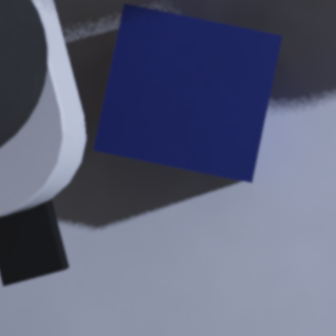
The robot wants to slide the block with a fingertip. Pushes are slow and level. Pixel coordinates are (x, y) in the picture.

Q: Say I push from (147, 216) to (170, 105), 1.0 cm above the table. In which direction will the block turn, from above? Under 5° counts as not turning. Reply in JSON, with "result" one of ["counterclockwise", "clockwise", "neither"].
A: {"result": "clockwise"}
